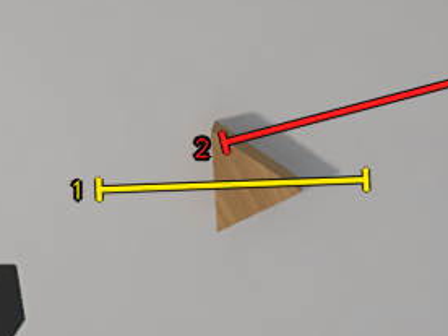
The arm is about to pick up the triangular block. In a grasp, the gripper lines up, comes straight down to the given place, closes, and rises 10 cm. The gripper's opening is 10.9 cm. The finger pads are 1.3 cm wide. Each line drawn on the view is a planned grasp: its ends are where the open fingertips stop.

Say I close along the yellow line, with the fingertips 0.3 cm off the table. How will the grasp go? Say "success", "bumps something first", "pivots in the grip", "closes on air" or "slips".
success
